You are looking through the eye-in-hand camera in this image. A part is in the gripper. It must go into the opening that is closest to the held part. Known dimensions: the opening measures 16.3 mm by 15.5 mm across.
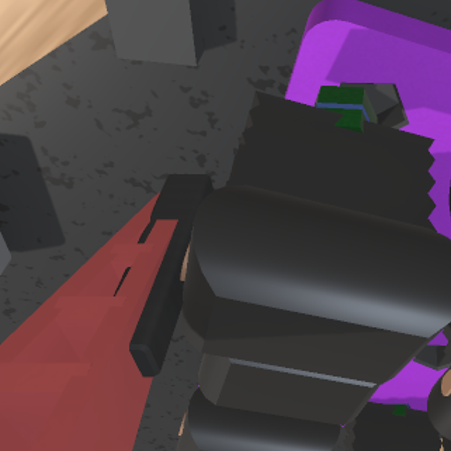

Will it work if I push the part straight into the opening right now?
No. Tilt the part's back end 6° toward the viewer, pivoting on its tip. Shift the part 5 mm to the right and 4 mm away from the viewer. Then push it straight in.
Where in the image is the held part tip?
(343, 106)
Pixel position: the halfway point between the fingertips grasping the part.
(331, 188)
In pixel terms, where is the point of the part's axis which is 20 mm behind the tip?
(332, 185)
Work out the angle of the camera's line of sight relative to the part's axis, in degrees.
45
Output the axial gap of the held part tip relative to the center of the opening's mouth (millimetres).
4
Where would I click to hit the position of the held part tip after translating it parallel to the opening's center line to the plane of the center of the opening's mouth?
(345, 94)
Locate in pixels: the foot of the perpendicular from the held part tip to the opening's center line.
(367, 124)
